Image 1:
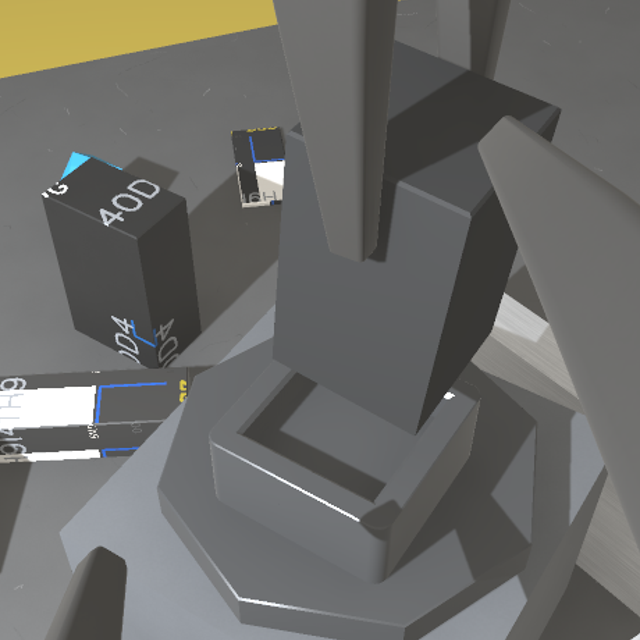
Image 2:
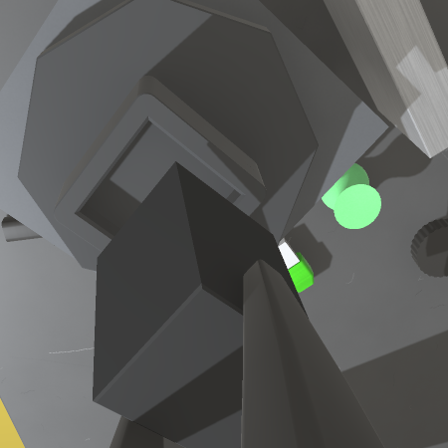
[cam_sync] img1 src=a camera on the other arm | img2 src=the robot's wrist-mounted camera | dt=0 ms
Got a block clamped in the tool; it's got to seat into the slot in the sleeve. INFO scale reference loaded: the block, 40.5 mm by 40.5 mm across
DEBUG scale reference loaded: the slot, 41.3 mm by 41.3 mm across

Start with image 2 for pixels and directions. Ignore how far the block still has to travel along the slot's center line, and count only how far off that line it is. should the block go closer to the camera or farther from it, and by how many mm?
closer to the camera, 2.8 mm
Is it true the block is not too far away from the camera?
No
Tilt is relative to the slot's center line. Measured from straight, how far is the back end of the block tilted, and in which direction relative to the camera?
4°, away from the camera
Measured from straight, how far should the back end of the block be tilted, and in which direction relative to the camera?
4°, toward the camera
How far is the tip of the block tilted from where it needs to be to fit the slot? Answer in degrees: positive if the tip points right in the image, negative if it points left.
-4°
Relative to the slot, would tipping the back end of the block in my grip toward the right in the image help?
No
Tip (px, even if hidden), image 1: (383, 346)
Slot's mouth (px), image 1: (346, 413)
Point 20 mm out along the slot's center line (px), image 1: (348, 364)
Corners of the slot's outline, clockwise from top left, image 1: (322, 339), (448, 396), (373, 499), (242, 431)
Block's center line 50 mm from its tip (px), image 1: (412, 195)
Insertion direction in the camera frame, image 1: [0.02, 0.66, 0.75]
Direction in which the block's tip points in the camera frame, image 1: [-0.05, 0.62, 0.79]
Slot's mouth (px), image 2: (159, 204)
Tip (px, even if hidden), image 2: (185, 245)
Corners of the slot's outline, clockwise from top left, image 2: (148, 121), (241, 195), (169, 276), (78, 212)
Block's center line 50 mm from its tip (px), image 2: (202, 336)
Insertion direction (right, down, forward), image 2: [-0.05, -0.55, 0.83]
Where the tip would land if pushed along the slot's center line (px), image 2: (183, 211)
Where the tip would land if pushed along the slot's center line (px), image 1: (378, 418)
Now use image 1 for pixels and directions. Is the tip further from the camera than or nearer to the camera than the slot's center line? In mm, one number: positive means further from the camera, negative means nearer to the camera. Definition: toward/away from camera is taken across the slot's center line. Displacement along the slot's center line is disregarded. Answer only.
-1.1
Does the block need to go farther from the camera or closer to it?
Farther from the camera, by 1.1 mm.
